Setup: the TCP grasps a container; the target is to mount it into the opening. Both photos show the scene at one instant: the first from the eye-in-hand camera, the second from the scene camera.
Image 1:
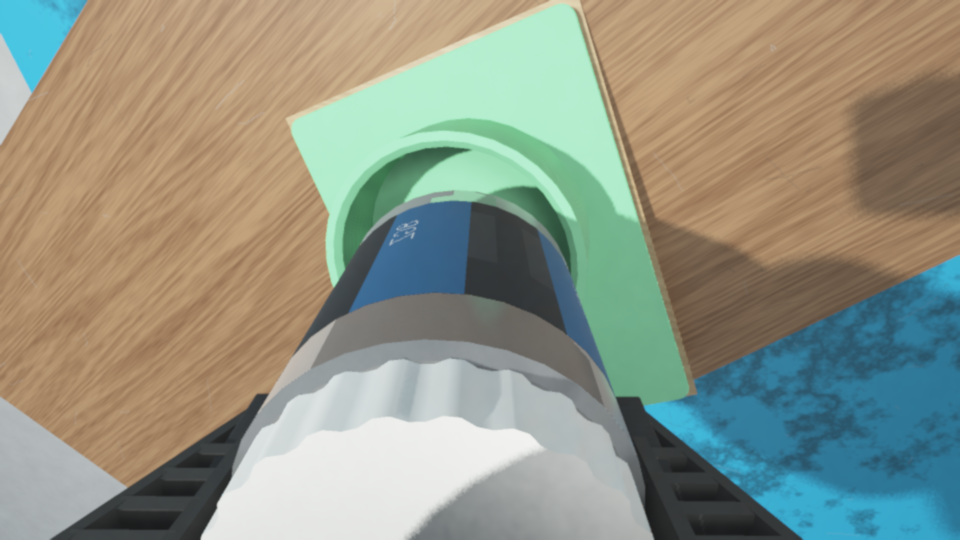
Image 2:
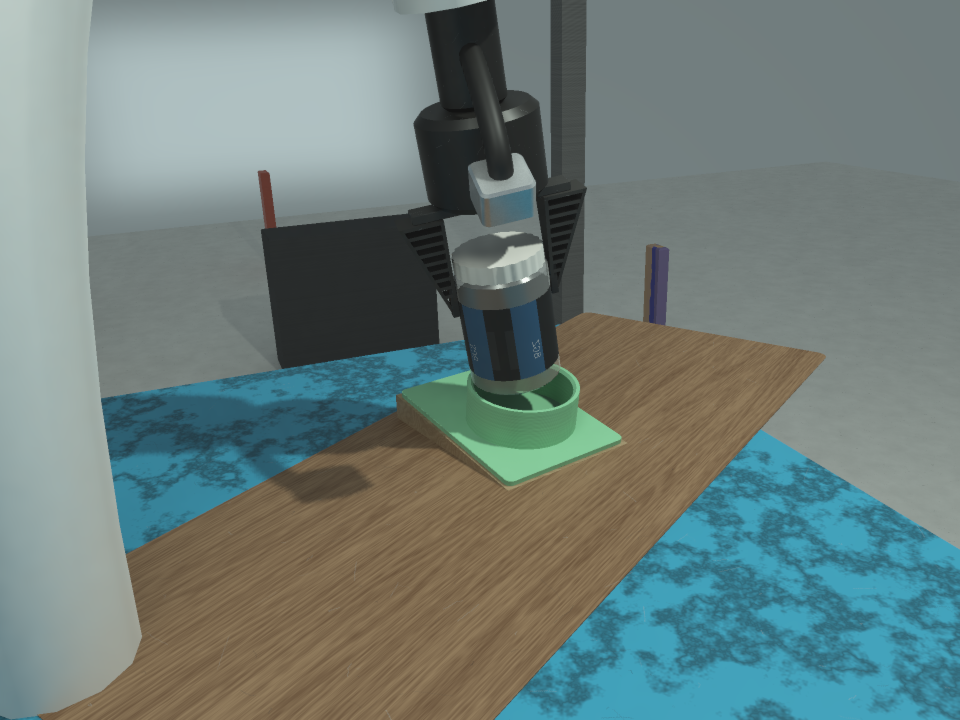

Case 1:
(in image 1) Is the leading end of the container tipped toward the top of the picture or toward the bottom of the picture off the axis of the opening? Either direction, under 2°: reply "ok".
ok
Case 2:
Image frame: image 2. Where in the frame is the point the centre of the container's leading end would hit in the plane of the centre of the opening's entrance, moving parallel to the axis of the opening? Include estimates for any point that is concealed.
(515, 379)
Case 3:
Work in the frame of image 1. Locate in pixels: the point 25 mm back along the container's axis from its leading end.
(455, 338)
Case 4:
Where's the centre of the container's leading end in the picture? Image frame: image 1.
(459, 295)
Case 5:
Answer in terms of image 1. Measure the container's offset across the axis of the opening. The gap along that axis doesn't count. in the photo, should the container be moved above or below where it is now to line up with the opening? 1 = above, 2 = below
1
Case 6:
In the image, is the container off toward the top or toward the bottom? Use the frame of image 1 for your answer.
Bottom
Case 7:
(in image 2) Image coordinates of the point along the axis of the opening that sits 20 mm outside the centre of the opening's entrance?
(525, 358)
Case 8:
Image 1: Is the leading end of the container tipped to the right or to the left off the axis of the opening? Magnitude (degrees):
12° left
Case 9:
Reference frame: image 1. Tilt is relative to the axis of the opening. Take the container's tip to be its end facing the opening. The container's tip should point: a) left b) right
b
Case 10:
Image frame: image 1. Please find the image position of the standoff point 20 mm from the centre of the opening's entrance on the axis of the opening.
(431, 295)
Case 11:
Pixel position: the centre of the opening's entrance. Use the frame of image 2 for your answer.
(523, 383)
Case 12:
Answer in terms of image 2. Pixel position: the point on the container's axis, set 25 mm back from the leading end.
(511, 341)
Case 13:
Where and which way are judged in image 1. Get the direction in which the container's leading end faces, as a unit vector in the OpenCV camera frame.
[0.01, -0.39, 0.92]
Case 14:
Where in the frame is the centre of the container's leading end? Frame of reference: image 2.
(515, 372)
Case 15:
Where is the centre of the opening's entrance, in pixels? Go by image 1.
(450, 268)
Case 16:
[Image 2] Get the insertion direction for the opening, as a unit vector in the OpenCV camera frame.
[-0.04, 0.89, 0.46]
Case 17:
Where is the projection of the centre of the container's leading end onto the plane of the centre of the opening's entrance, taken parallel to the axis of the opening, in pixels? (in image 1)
(464, 287)
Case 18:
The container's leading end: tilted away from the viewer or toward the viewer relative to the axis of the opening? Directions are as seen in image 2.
away
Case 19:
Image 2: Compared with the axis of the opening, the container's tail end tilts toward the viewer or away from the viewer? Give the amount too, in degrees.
3° toward
